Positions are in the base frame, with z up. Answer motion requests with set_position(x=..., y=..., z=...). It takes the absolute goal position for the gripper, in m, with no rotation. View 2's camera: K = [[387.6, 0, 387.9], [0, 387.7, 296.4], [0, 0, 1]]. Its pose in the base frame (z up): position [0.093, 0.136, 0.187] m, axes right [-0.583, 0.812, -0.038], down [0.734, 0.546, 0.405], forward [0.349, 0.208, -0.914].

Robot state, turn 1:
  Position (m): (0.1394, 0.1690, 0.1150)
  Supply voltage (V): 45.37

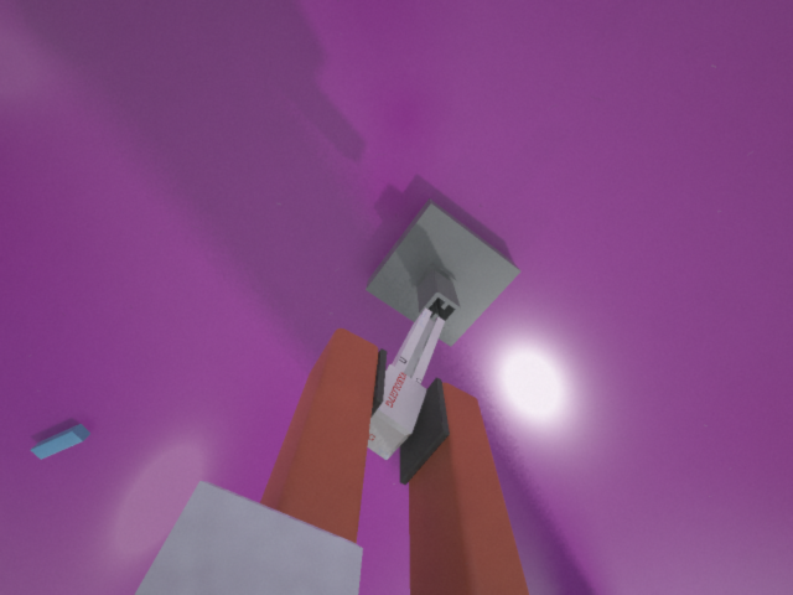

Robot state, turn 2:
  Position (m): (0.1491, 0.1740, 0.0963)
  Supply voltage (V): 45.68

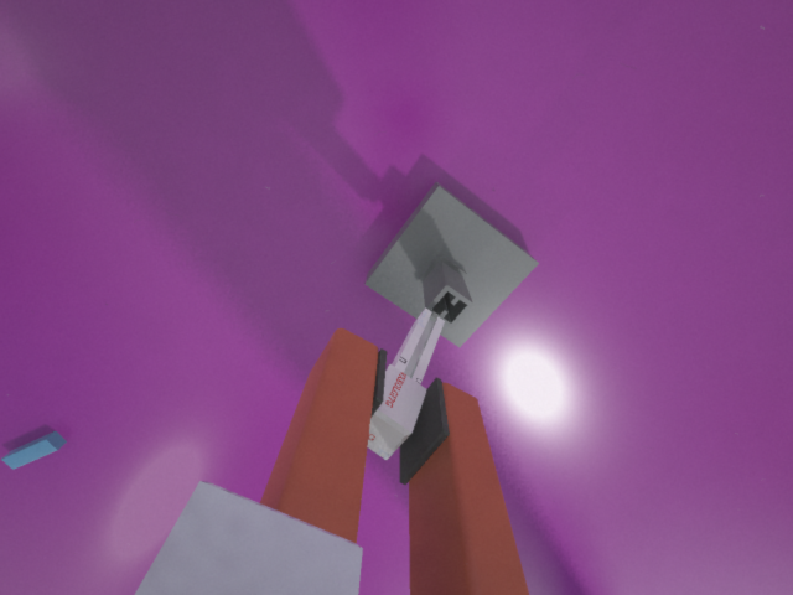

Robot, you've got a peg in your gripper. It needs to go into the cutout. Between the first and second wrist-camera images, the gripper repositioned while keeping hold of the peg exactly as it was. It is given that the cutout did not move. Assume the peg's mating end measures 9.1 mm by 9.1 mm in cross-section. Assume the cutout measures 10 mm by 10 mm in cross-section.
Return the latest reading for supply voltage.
45.68 V
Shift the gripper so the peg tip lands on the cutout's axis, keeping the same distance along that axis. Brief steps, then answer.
Now at (0.1491, 0.1740, 0.0963)
Move by (-0.0086, 0.0037, 0.0000)
x: 0.1491 - 0.0086 = 0.1405
y: 0.1740 + 0.0037 = 0.1777
z: 0.0963 + 0.0000 = 0.0963
So: set_position(x=0.1405, y=0.1777, z=0.0963)
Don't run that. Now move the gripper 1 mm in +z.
set_position(x=0.1491, y=0.1740, z=0.0973)
